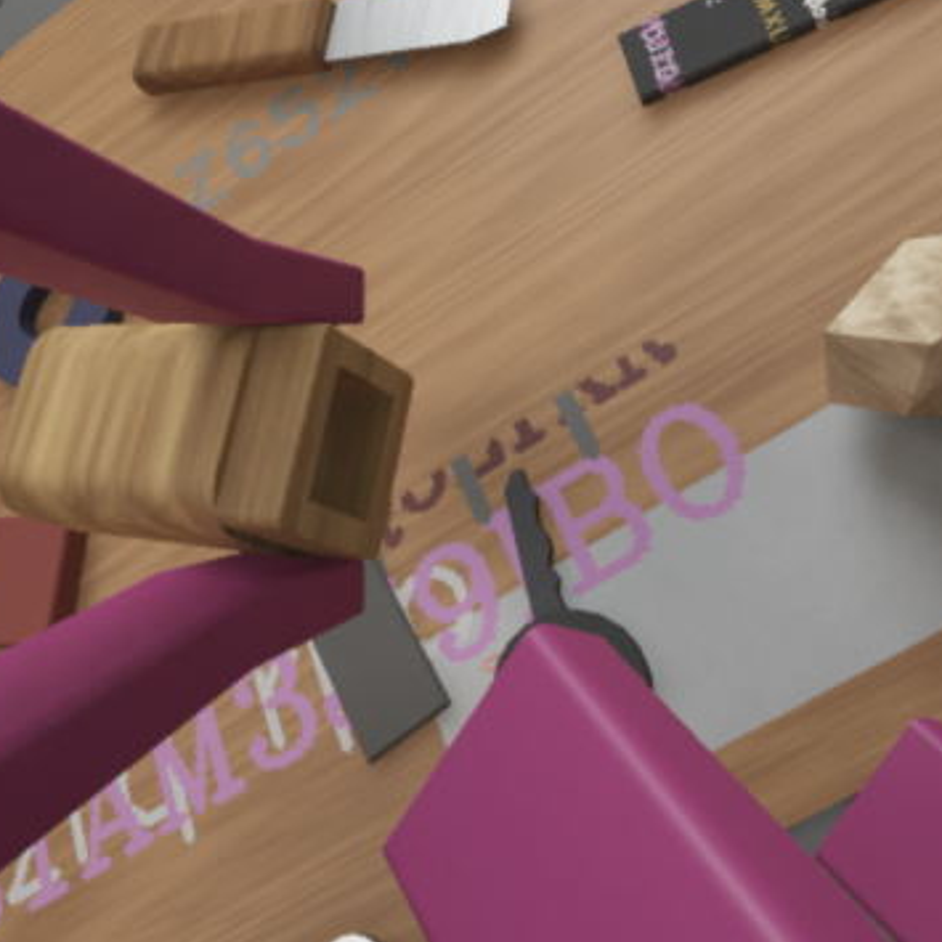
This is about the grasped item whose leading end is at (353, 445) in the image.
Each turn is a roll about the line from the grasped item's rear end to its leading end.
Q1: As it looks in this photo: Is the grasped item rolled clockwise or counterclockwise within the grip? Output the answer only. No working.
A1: Clockwise
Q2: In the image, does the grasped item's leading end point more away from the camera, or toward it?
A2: Toward
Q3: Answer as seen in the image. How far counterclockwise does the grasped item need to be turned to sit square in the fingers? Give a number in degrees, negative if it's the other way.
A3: 20
